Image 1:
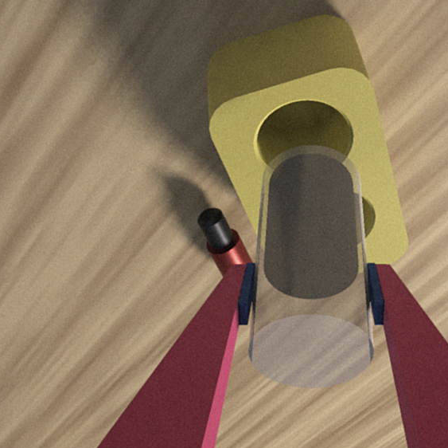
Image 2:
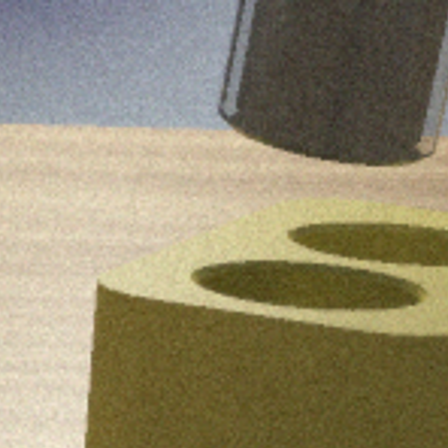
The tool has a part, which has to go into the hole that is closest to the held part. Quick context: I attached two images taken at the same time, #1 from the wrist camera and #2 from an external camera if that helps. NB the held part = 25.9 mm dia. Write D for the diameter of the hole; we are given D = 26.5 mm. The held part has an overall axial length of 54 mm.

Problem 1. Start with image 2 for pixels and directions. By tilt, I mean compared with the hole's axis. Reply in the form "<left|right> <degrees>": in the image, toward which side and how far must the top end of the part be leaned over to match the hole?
left 6

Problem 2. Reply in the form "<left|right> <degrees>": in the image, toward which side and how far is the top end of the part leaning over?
right 6

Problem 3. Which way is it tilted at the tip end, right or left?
left

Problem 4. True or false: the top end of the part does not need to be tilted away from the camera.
False

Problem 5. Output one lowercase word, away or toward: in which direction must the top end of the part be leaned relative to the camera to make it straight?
away

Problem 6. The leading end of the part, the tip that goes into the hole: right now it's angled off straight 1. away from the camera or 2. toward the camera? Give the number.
1
